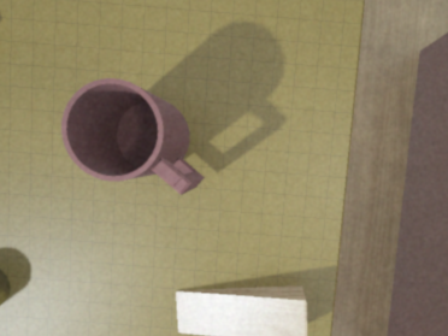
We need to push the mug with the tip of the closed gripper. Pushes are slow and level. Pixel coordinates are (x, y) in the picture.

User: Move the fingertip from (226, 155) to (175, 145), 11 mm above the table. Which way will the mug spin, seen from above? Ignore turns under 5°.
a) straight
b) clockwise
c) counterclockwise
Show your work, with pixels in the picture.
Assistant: In the picture, it goes mostly left.
The center of mass is at (143, 139). Projected to the push's height, it's at (154, 140).
The push's line passes through the center of mass.
Pushing left, through the center of mass, slides it with almost no turn.
Answer: a
